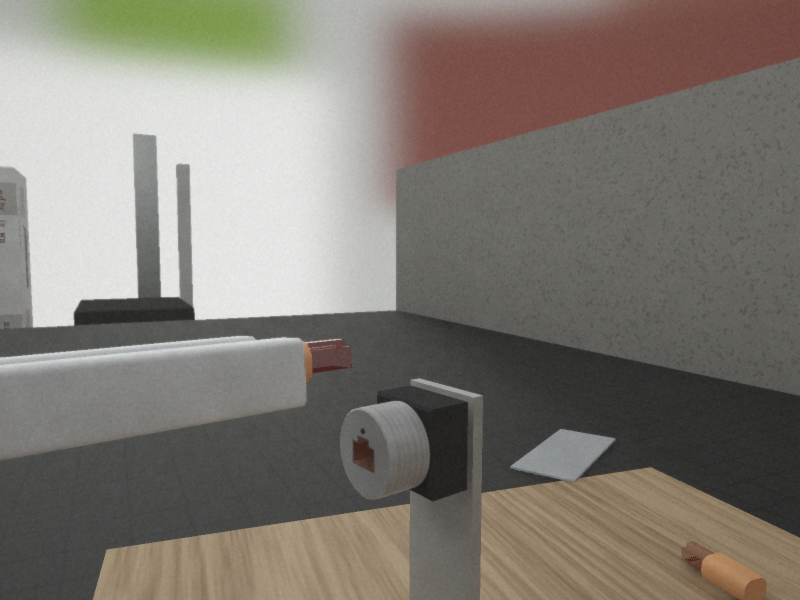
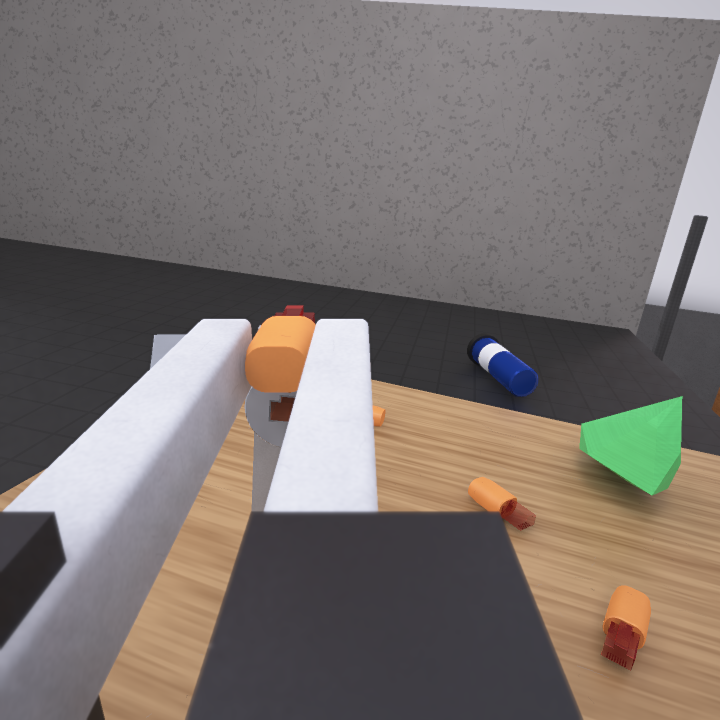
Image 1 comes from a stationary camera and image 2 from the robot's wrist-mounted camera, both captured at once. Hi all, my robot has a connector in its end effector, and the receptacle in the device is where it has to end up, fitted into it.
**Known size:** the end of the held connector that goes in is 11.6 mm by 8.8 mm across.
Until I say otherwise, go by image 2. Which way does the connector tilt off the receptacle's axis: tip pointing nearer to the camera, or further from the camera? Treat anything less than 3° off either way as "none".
none
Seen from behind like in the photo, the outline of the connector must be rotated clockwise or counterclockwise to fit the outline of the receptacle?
clockwise
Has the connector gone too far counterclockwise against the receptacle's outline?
Yes
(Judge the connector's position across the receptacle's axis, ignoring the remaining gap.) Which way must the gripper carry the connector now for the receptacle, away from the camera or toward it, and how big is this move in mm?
Away from the camera, 34.6 mm.
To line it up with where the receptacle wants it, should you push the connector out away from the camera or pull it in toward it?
Push out
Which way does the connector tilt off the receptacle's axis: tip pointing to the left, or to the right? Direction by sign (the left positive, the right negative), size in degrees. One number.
0.0
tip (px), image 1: [341, 356]
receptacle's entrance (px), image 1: [363, 455]
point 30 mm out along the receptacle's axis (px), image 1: [282, 476]
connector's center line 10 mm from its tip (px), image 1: [314, 359]
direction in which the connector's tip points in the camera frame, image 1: [0.79, -0.05, 0.62]
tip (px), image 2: [295, 322]
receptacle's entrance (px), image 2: [288, 412]
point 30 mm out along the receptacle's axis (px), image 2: [275, 457]
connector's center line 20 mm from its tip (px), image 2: [287, 343]
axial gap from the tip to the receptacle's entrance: 9.3 mm
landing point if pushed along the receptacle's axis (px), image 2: [299, 314]
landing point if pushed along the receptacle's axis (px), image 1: [365, 353]
